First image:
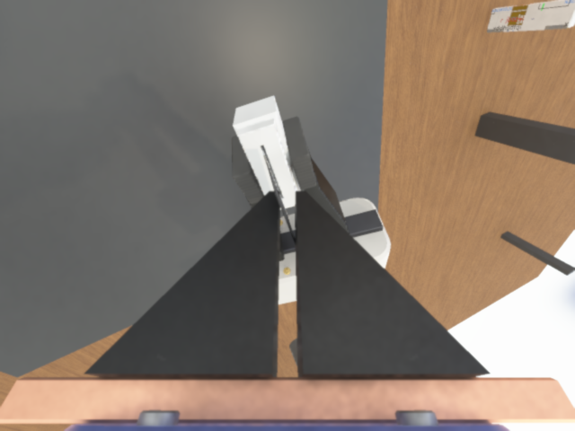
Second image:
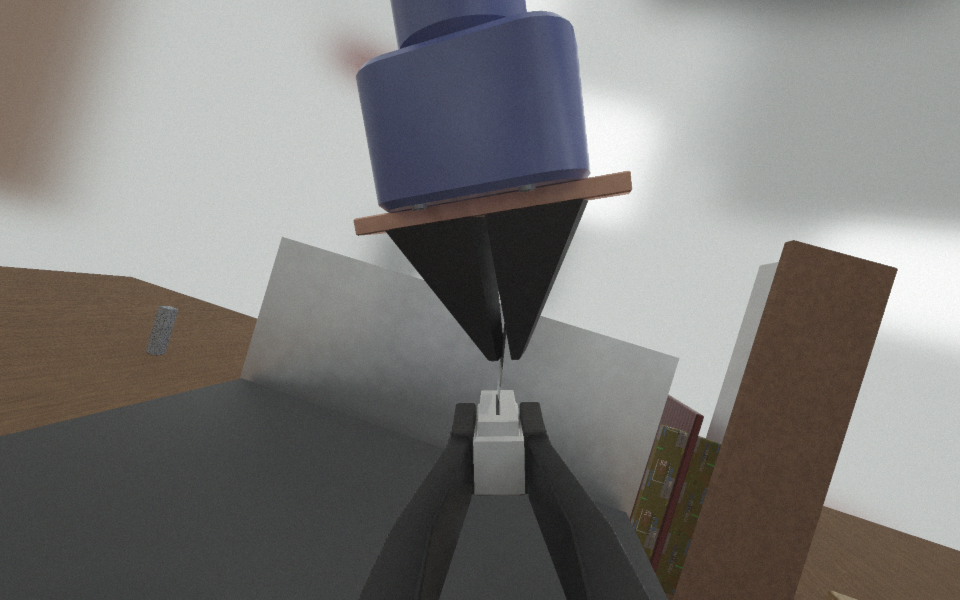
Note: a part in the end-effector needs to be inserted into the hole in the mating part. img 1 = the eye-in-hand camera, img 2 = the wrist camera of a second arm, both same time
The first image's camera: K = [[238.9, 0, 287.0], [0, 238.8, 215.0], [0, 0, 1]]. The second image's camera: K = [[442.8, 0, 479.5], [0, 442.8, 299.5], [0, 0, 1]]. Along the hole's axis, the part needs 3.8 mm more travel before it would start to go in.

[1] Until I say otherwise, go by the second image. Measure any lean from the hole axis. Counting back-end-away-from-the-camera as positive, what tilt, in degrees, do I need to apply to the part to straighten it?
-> -6 degrees

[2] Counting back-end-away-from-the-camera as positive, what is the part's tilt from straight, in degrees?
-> 6 degrees

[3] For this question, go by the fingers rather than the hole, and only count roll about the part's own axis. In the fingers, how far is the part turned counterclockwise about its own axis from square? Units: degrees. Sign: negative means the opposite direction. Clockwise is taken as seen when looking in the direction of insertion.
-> +17

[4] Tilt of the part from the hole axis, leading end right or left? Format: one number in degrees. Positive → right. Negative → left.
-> -8

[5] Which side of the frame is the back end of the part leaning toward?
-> Right
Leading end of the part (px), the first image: (274, 180)
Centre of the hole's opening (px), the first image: (273, 174)
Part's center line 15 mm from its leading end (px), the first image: (281, 202)
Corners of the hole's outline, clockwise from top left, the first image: (260, 146), (263, 145), (283, 198), (281, 199)
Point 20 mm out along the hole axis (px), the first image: (275, 209)
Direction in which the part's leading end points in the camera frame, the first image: [-0.19, -0.57, 0.80]
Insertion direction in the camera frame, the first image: [-0.09, -0.68, 0.72]
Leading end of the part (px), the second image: (498, 393)
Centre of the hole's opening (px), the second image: (497, 403)
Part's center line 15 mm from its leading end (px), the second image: (502, 350)
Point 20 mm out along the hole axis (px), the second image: (496, 347)
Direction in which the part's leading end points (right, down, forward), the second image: [-0.11, 0.99, -0.04]
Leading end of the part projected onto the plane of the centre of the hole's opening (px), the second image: (498, 403)
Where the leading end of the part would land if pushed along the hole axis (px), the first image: (273, 175)

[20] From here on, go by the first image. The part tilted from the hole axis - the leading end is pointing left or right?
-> Left
